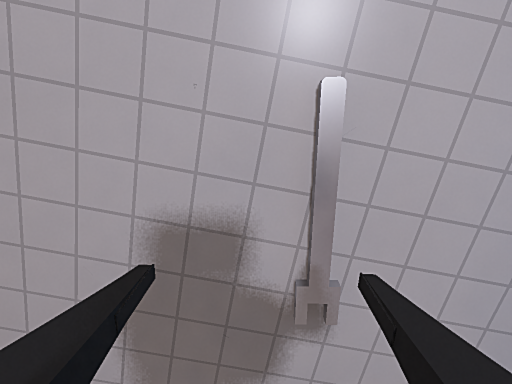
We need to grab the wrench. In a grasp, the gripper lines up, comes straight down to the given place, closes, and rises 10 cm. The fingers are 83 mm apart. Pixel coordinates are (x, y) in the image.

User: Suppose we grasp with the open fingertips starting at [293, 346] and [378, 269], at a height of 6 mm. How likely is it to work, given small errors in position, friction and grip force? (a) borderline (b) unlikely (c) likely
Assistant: a
